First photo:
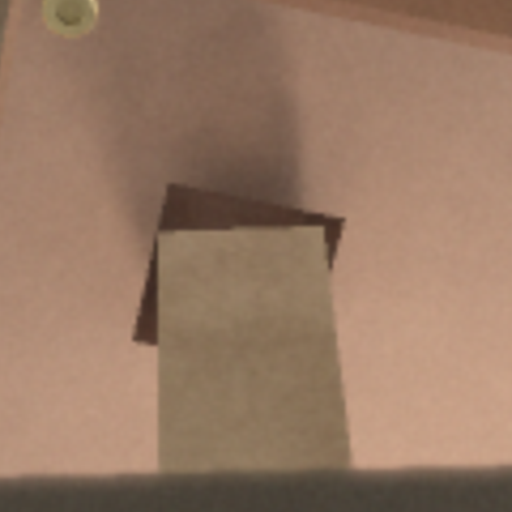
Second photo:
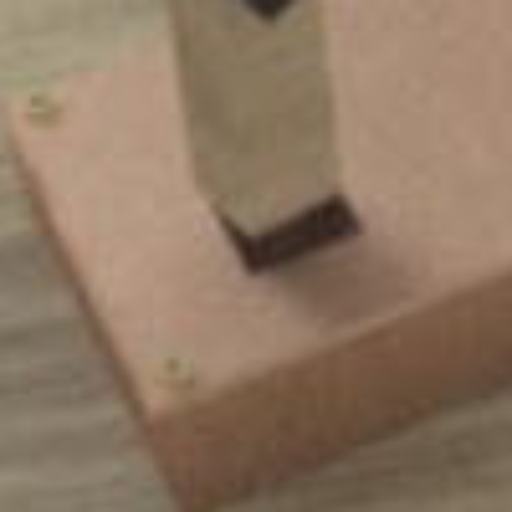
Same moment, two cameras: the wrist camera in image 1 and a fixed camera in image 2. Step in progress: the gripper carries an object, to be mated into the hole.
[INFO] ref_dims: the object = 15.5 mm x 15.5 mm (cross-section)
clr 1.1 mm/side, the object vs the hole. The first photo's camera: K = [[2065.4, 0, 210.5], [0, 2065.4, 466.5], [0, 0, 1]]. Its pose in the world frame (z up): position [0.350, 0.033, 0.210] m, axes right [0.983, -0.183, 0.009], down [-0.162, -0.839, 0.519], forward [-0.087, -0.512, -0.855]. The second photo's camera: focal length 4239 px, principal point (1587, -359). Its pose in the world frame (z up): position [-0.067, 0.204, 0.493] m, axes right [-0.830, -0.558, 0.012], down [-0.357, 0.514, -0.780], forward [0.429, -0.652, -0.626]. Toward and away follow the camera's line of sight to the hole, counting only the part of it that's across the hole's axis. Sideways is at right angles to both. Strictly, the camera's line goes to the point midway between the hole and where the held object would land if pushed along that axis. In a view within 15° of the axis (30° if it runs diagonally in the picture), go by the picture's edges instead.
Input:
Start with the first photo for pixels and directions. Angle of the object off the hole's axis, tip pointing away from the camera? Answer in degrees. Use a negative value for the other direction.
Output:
-6
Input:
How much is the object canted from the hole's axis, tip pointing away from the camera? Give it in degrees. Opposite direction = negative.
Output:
-6
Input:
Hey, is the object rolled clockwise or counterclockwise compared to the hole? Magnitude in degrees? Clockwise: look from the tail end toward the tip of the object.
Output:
Counterclockwise, 14°
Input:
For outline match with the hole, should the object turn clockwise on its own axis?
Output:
Yes
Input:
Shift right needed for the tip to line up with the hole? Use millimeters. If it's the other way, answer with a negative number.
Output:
-0.5
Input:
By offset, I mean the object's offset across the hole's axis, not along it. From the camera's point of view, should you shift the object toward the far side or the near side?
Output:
The far side
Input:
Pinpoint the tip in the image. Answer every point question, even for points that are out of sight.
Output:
(242, 296)
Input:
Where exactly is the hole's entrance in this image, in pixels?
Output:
(236, 281)
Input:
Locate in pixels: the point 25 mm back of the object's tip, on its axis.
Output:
(251, 452)
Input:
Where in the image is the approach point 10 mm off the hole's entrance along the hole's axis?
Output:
(239, 327)
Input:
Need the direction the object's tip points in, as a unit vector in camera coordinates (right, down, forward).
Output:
[-0.02, -0.61, 0.80]
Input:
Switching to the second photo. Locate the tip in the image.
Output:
(268, 190)
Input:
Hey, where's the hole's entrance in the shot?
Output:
(287, 217)
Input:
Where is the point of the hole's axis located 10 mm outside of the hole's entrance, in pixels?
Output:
(275, 170)
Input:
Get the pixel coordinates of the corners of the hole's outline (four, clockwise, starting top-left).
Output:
(209, 203), (324, 158), (365, 230), (249, 277)
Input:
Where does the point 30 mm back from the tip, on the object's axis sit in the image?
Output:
(248, 34)
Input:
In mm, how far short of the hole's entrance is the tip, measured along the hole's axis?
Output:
6.7 mm
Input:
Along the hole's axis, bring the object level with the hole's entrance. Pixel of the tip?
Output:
(276, 221)
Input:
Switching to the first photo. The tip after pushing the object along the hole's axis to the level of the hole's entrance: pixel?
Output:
(240, 265)
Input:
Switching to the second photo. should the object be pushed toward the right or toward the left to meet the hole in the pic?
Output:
toward the right
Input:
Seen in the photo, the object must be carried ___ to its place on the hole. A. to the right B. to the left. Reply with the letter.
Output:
A
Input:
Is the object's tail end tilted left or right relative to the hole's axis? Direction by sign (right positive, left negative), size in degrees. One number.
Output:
5
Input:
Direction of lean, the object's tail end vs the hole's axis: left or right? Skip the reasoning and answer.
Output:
Right
